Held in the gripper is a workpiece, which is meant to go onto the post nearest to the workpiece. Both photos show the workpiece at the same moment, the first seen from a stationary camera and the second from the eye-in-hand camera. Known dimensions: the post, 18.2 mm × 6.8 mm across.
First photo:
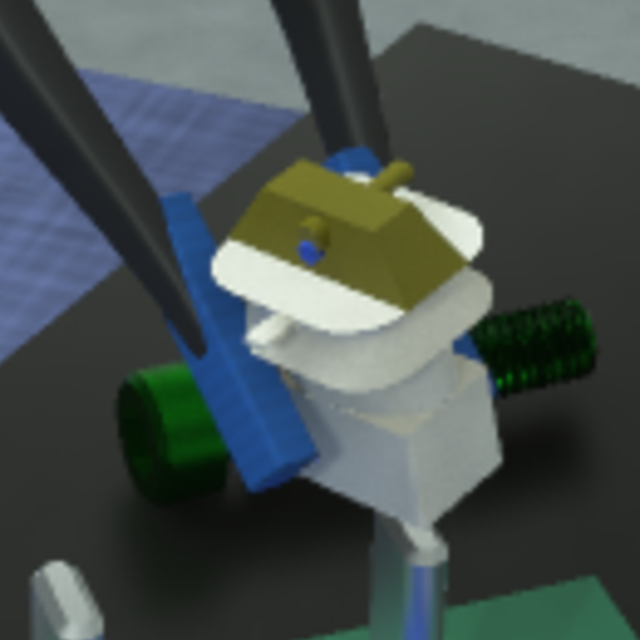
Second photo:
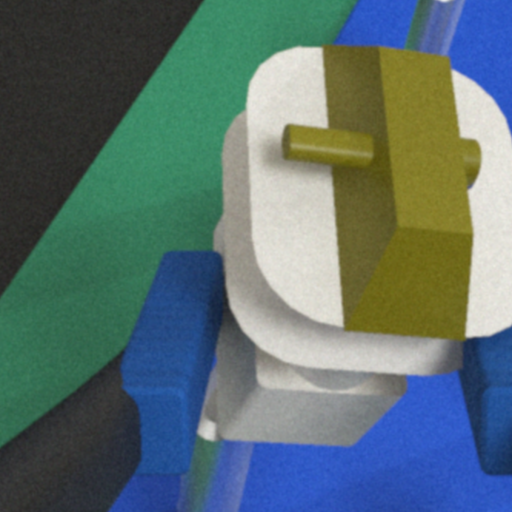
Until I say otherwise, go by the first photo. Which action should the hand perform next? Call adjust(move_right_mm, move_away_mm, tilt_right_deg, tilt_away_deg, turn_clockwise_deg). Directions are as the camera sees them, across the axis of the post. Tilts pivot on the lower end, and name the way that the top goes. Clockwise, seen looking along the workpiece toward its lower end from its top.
adjust(3.6, 3.5, 10, 4, 28)

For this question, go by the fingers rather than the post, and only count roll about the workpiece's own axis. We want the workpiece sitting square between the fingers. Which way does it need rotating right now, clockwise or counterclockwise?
It needs rotating clockwise, by 4°.

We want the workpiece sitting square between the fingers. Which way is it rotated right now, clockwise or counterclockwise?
Right now it's rotated counterclockwise, by 4°.

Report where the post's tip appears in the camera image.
x=411, y=520

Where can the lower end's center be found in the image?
x=389, y=462

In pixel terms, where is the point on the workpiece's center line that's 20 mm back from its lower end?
x=367, y=352

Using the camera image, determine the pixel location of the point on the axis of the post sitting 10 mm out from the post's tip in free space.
x=414, y=464

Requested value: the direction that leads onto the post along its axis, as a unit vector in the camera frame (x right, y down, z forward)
[-0.10, 0.88, 0.47]

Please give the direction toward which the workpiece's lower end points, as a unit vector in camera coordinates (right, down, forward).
[0.07, 0.83, 0.55]

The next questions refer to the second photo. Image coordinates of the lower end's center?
x=282, y=334

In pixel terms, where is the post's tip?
x=234, y=377

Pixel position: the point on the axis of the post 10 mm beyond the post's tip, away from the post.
x=241, y=341

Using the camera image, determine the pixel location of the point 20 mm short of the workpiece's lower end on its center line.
x=333, y=263

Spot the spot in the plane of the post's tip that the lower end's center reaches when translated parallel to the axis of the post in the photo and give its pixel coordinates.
x=271, y=380

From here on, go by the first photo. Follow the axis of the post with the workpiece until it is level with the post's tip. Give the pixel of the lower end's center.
x=385, y=533

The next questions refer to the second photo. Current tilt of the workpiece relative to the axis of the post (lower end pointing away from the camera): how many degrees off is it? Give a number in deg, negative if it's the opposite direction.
3

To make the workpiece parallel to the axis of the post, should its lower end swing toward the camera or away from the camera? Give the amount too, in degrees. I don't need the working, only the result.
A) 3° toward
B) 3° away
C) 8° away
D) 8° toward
A
